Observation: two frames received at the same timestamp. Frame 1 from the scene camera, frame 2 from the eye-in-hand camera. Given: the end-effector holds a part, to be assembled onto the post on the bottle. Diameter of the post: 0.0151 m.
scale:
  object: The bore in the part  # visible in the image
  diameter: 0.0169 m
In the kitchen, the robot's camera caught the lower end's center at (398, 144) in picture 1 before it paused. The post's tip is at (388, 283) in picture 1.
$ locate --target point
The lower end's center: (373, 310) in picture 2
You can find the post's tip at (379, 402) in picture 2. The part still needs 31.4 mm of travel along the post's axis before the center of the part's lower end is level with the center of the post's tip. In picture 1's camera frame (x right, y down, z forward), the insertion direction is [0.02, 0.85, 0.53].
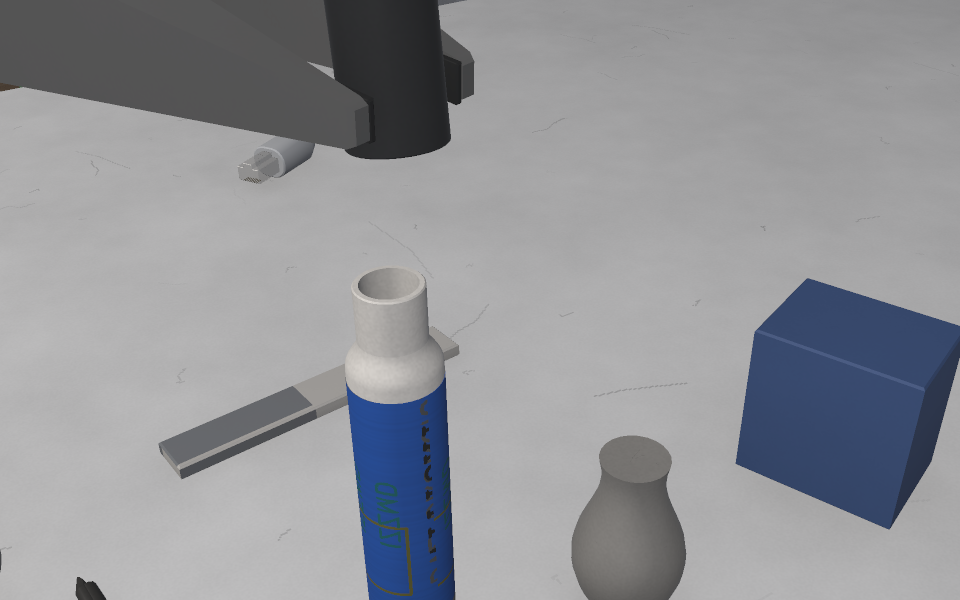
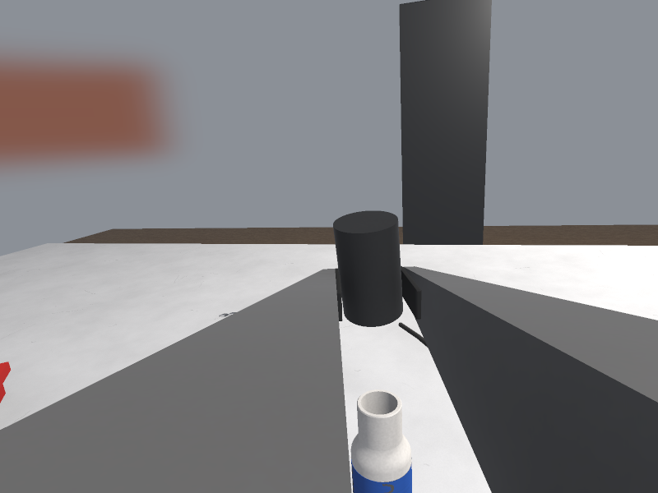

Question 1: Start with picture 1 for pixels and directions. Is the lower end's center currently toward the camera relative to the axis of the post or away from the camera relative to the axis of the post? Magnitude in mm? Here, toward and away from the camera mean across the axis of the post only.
3.6 mm toward
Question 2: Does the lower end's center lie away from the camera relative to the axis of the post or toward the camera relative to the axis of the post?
Toward
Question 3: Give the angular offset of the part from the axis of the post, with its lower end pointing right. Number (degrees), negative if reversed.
+3
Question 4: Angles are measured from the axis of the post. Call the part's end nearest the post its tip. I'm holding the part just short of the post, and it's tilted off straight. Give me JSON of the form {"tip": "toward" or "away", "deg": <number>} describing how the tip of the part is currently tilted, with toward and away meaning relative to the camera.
{"tip": "toward", "deg": 9}
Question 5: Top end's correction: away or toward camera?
toward
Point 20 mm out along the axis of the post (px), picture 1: (381, 193)
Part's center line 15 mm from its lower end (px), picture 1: (388, 62)
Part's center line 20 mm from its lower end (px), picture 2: (368, 255)
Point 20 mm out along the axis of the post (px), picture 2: (377, 349)
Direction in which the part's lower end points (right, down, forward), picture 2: [0.12, 0.91, 0.39]
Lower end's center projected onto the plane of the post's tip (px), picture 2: (376, 393)
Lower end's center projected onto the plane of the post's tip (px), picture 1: (407, 291)
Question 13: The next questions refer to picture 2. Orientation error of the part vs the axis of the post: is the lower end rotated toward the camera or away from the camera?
Away
